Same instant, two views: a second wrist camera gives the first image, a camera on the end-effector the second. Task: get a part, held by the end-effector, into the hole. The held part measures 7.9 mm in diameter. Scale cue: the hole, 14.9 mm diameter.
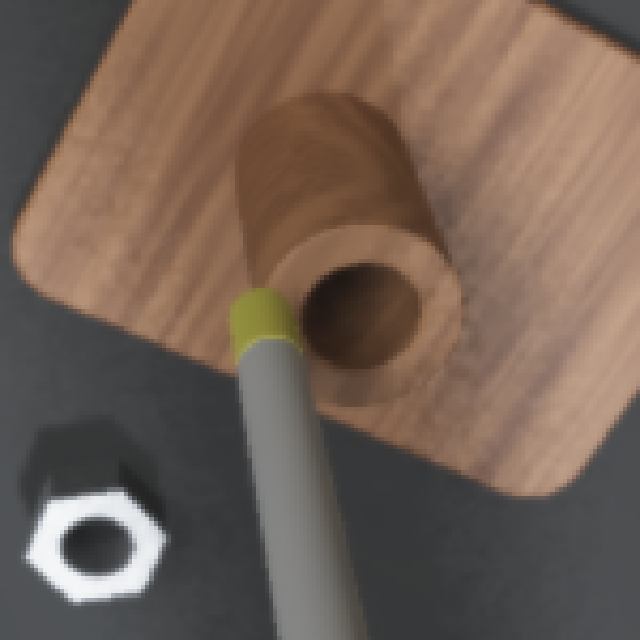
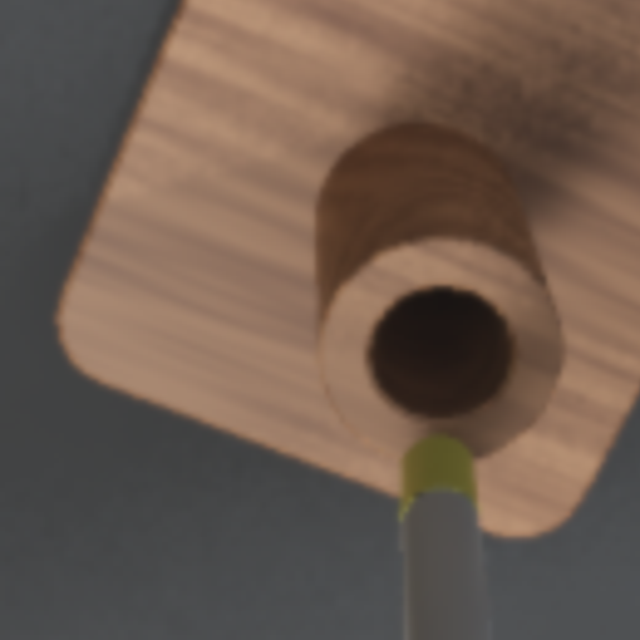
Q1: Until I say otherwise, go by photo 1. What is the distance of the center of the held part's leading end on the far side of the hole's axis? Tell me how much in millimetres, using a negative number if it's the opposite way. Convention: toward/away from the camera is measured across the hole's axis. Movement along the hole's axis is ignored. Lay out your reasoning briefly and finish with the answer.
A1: Photo 1: leading end at [261, 314], hole at [362, 319]
Photo 2: leading end at [437, 465], hole at [441, 354]
Let g be the gap along the axis, d the offset away from photo 1's camera, and s the offset to the right in photo 1
s ≈ -11.9 mm
In photo 1 it looks -3.8 mm out along the axis: 0.49 g + 0.87 d + 0.05 s = -3.8
In photo 2 it looks -2.5 mm across the axis (right is positive): 0.99 d - 0.11 s = -2.5
Solving: g = 0.3 mm, d = -3.8 mm
Final answer: -3.8

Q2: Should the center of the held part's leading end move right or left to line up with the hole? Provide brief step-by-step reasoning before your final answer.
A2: Leading end at [261, 314], hole at [362, 319]
Gap along the axis ≈ 0.3 mm
Pushed straight in, it lands at [260, 313]
Its miss has a component of 97.8 px left
Scale that way ≈ 8.18 px/mm
Offset = 97.8 / 8.18 = 12.0 mm
Final answer: Right

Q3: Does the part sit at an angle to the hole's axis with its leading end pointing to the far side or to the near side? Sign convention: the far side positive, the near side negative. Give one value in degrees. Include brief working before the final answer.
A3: If it were straight, the part would be seen about 28° from end-on
It's seen about 26° from end-on
Its tail end leans 28 - 26 = 2° to the near side, so its leading end points to the far side
Final answer: 2
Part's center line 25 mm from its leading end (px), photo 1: [280, 413]
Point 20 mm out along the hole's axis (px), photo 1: [385, 401]
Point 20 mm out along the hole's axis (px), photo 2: [455, 432]
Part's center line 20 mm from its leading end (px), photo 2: [442, 550]
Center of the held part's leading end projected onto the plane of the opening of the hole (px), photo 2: [437, 464]

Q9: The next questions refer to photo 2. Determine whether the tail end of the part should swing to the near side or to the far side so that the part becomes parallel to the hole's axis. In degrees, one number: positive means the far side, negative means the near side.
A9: 0

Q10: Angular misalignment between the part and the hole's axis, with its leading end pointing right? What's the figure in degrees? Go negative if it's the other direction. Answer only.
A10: 2
